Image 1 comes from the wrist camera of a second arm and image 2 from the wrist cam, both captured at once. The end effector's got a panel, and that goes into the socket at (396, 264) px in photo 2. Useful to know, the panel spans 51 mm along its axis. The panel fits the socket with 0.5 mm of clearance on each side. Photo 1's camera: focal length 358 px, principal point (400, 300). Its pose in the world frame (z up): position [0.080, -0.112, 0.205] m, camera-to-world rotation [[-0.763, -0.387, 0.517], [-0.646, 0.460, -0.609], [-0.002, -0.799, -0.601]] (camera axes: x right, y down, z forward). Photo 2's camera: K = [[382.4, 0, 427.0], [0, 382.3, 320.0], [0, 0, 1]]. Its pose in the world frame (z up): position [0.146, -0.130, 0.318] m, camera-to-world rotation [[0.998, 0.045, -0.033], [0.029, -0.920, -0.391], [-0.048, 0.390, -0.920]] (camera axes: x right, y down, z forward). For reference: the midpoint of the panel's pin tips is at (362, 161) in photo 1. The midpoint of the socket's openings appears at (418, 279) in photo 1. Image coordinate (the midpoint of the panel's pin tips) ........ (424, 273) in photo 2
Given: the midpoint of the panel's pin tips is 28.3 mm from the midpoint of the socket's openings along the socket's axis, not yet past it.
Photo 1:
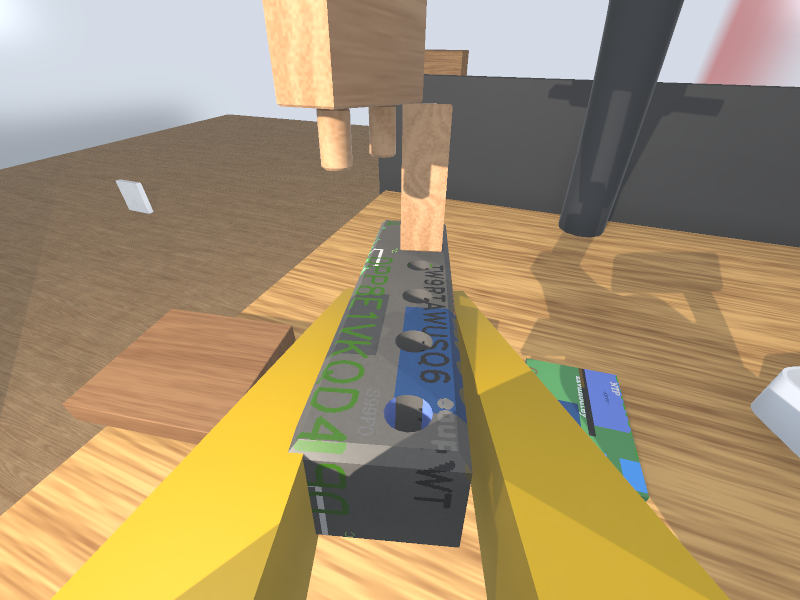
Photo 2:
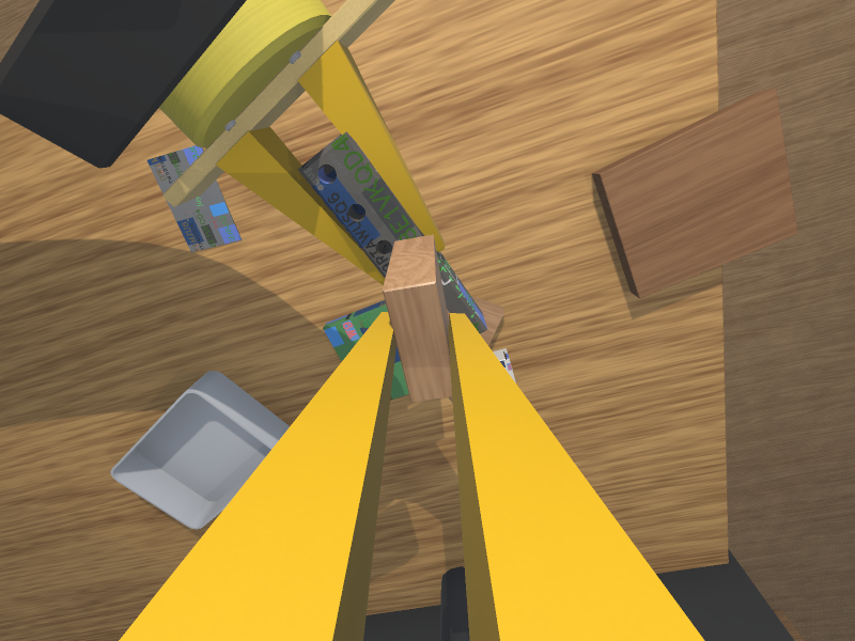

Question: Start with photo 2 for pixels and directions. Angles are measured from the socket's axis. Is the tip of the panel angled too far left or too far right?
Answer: Too far right
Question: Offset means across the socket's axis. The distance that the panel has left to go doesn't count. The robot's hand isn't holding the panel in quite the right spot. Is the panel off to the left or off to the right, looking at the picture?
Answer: It's off to the right.
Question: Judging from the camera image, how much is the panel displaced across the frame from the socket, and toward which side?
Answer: 11.1 mm toward the right
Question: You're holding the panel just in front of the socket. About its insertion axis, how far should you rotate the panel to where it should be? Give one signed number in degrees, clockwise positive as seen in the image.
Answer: -23.8°
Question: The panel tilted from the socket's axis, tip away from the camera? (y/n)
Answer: yes
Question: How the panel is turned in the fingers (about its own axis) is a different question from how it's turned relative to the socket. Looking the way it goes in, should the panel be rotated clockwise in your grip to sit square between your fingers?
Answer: Yes
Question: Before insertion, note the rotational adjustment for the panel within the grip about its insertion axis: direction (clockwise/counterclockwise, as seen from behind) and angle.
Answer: Clockwise, 11.6°
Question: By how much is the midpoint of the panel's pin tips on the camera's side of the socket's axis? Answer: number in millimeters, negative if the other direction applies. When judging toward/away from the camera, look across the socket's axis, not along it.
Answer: 8.2
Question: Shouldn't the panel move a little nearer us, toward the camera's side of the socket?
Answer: No
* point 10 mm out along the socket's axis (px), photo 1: (420, 242)
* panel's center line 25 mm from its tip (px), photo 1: (356, 20)
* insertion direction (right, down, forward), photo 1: [-0.02, 0.88, 0.48]
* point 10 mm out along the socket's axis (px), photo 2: (395, 273)
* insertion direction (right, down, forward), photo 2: [-0.03, -0.50, 0.87]
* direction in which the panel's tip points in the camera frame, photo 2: [0.00, -0.47, 0.88]
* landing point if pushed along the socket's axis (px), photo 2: (422, 247)
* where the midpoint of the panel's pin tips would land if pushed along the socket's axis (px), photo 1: (365, 276)
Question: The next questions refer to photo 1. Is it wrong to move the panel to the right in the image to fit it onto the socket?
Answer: No
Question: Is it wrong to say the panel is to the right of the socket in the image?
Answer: Yes
